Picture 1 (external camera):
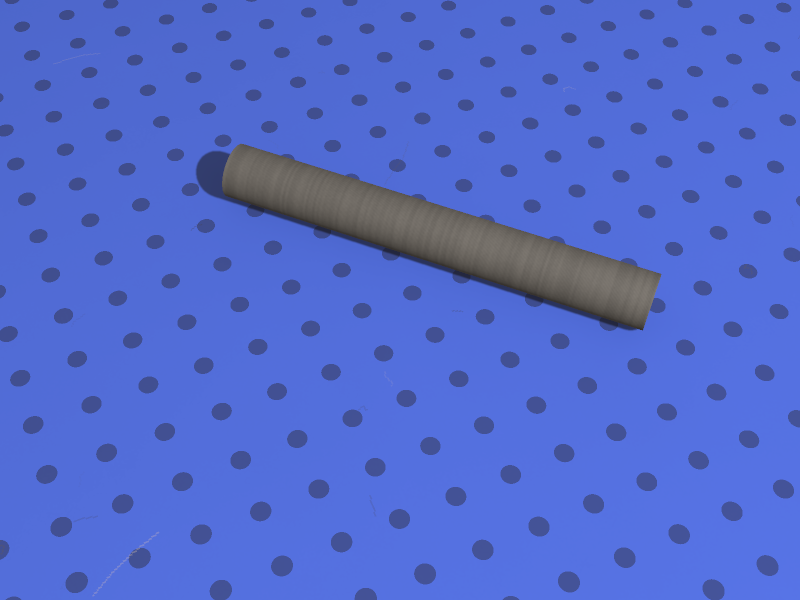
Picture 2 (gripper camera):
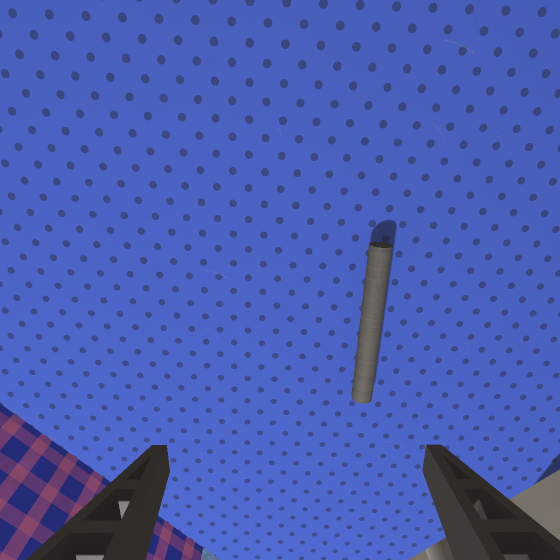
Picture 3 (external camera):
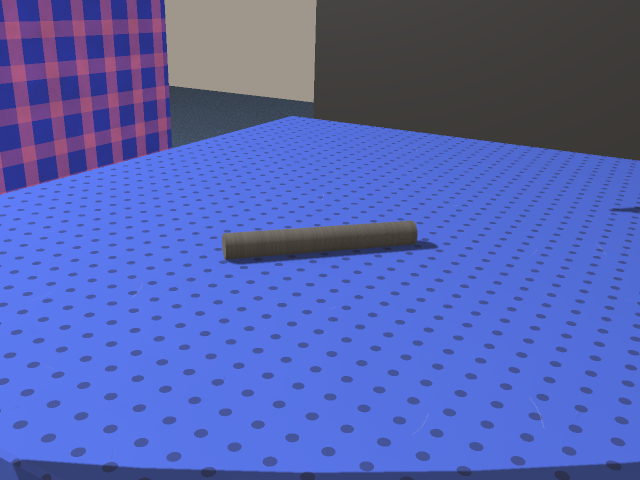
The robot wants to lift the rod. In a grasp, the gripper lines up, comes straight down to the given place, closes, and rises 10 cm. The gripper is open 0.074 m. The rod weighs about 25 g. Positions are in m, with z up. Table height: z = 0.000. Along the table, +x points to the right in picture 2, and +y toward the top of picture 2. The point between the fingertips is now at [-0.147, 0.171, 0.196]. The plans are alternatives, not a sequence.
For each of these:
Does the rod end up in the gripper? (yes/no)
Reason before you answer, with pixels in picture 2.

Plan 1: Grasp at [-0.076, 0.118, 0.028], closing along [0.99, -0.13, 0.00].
Open fingertips: [334, 333] and [434, 345]
Their height above the table: 0.028 m
Way in: clear.
Between the pads: nothing. They close 0.011 m short of it.
Answer: no

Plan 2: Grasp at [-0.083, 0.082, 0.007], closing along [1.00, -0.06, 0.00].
Open fingertips: [319, 364] and [410, 369]
Their height above the table: 0.007 m
Way in: clear.
The fingers overlap it by 0.010 m from their tips.
Width at the pads: 0.016 m
Once gripped, the pads press on it head-on.
Weight: about 25 g
Center of mass: [370, 326], 0.037 m horizontally from the middle of where it's gripped
The pads can hold that.
Answer: yes

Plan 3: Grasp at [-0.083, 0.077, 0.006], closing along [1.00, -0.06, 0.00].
Open fingertips: [319, 369] and [410, 374]
Their height above the table: 0.006 m
Way in: clear.
The fingers overlap it by 0.011 m from their tips.
Width at the pads: 0.016 m
Once gripped, the pads press on it head-on.
Weight: about 25 g
Center of mass: [370, 326], 0.043 m horizontally from the middle of where it's gripped
The pads can hold that.
Answer: yes
